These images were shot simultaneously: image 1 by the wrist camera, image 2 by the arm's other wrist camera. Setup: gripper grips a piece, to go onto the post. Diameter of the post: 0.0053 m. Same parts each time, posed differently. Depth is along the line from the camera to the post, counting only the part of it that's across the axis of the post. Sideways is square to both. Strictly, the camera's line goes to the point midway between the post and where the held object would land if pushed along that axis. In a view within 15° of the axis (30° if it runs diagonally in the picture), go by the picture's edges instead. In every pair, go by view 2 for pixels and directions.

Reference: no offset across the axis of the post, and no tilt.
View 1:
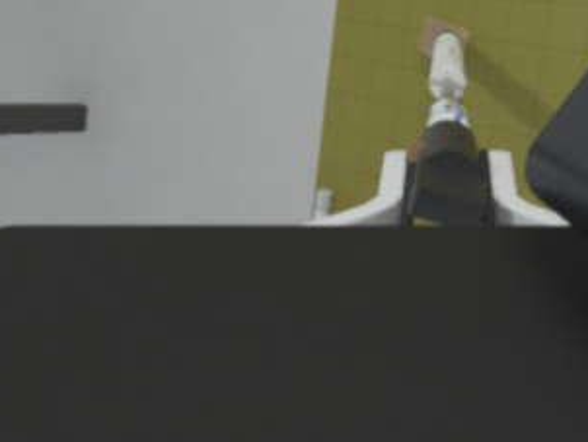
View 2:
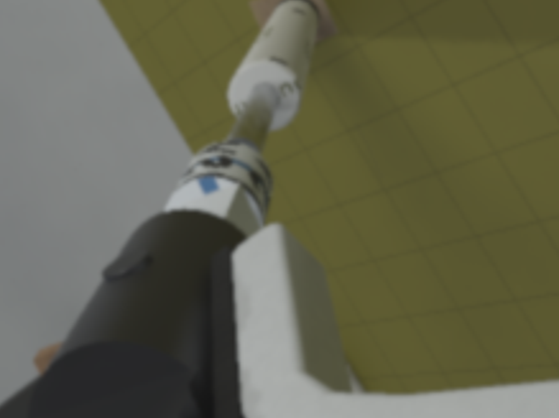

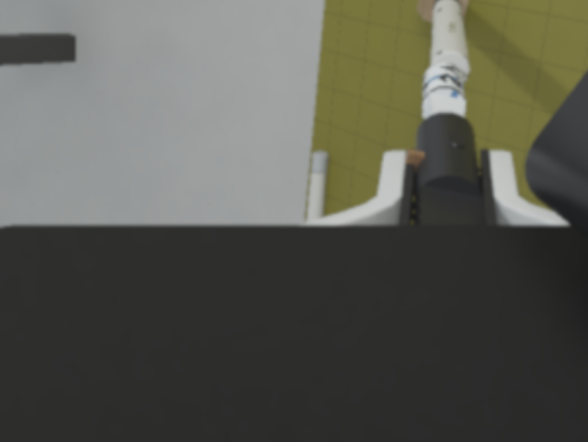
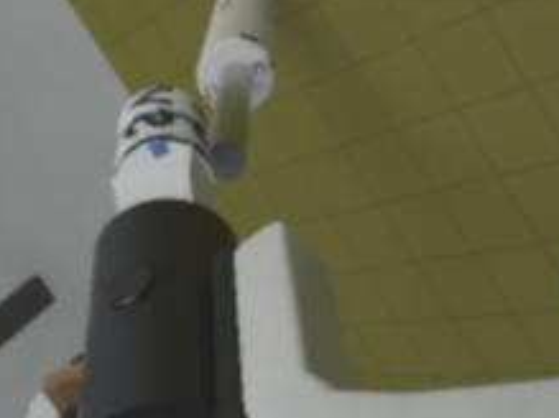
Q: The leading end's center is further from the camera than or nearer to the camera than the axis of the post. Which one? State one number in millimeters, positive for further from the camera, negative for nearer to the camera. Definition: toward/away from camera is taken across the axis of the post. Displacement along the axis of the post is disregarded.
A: -3.0

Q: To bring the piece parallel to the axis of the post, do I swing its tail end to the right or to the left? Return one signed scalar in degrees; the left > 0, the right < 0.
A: 8.6
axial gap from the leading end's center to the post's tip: 1.0 mm

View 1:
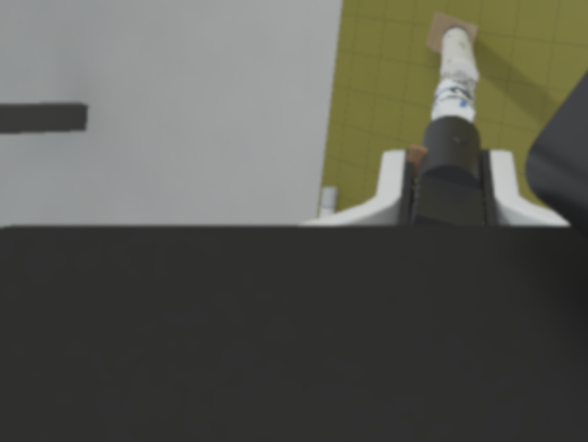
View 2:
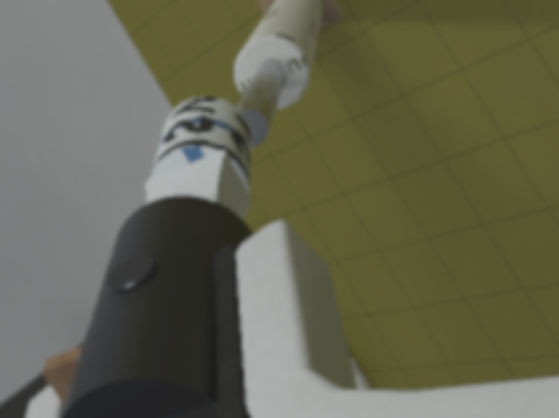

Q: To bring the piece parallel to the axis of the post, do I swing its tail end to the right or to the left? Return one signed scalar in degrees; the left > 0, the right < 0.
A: 7.9
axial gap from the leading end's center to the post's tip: 9.1 mm

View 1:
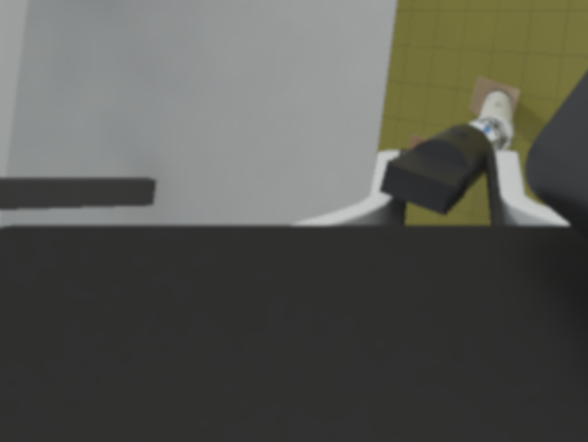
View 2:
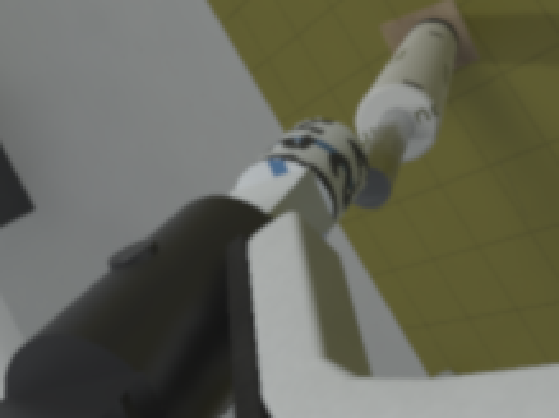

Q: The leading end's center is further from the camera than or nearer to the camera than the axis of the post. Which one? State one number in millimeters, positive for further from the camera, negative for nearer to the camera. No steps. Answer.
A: -1.5

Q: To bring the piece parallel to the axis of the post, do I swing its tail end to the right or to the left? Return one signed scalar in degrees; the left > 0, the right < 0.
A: -4.3
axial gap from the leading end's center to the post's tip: 3.6 mm

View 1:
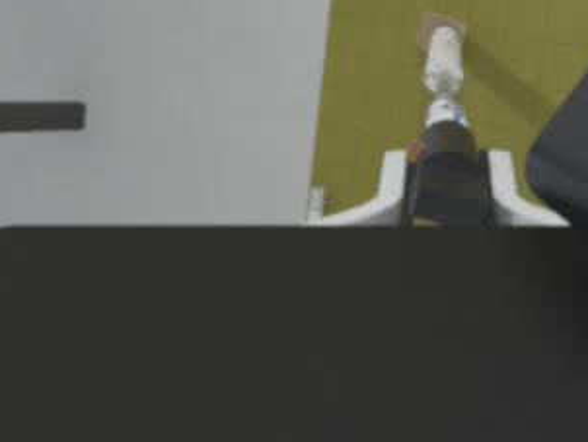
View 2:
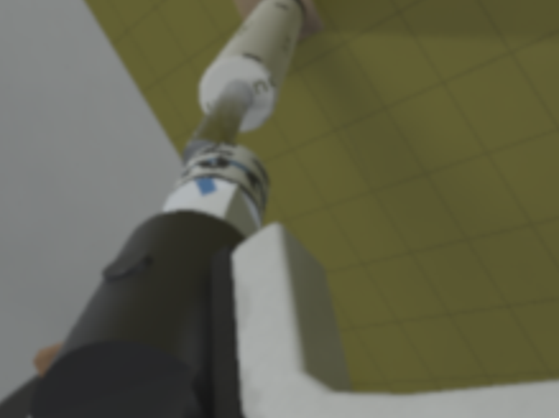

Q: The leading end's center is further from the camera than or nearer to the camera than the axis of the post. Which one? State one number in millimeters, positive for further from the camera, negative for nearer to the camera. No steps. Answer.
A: 1.0

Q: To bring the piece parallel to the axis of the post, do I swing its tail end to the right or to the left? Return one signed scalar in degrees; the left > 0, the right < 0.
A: 0.3
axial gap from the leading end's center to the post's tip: 1.5 mm

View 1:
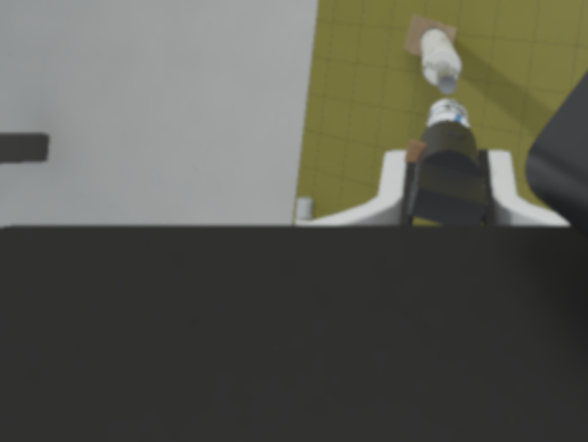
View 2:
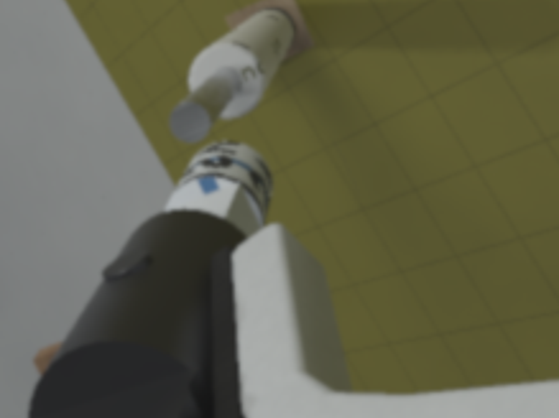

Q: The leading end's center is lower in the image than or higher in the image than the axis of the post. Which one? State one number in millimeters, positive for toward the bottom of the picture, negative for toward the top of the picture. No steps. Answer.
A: 6.6

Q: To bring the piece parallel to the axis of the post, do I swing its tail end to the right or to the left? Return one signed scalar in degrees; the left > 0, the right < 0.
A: -0.3
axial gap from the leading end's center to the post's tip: 3.8 mm
